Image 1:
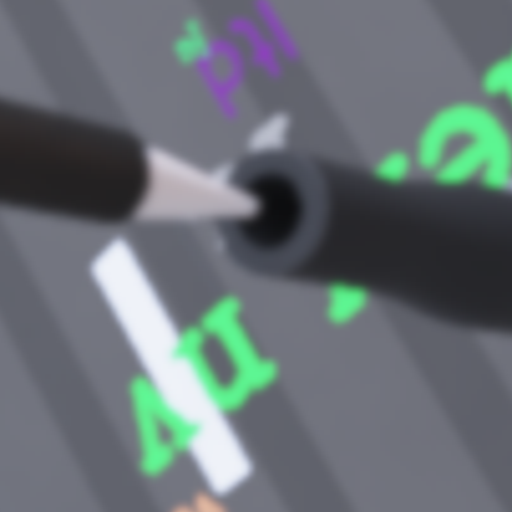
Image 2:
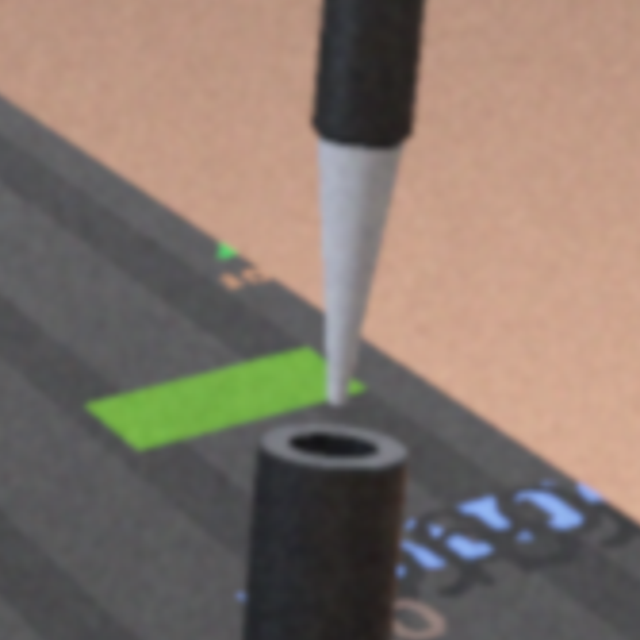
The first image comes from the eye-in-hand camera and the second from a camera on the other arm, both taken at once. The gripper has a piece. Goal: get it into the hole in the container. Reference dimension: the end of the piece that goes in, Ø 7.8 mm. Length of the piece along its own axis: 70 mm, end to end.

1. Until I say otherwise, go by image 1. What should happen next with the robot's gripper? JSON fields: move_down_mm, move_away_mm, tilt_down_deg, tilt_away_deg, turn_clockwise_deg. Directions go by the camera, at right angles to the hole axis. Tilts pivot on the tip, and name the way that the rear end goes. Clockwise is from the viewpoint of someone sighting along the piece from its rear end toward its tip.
{"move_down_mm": -0.1, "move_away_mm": 0.0, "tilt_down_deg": 0, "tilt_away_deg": 0, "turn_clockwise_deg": 0}
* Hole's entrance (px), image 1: (269, 210)
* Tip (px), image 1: (249, 207)
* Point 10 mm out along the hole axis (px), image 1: (219, 200)
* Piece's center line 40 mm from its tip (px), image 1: (15, 155)
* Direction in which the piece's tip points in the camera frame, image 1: [0.53, 0.13, 0.84]
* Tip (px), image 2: (337, 402)
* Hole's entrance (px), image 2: (333, 445)
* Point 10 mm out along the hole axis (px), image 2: (342, 339)
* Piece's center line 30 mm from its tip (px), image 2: (367, 76)
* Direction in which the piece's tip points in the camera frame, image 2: [-0.07, 0.97, 0.24]
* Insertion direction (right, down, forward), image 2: [-0.06, 0.97, 0.24]
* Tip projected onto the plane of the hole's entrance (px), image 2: (333, 445)
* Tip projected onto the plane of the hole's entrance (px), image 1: (269, 211)
